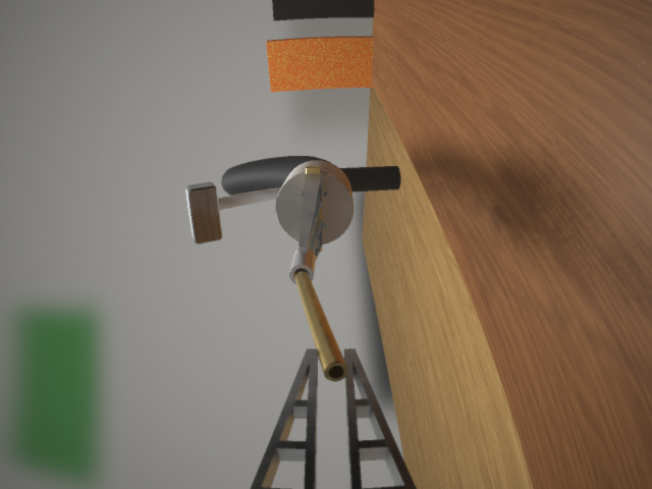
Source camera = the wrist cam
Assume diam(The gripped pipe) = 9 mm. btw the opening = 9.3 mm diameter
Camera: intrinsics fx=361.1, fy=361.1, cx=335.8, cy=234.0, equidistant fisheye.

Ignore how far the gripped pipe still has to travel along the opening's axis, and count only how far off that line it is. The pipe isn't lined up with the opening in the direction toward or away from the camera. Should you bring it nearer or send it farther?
Farther
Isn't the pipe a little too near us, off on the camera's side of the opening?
Yes
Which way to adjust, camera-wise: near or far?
Far.
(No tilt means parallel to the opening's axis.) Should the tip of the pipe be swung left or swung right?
It should be swung right.
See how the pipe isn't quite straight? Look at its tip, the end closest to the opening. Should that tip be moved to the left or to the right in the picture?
Right
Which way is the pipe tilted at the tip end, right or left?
Left
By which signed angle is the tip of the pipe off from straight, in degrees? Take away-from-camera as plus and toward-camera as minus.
+12°
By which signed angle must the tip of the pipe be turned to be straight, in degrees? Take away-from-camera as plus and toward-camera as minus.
-12°
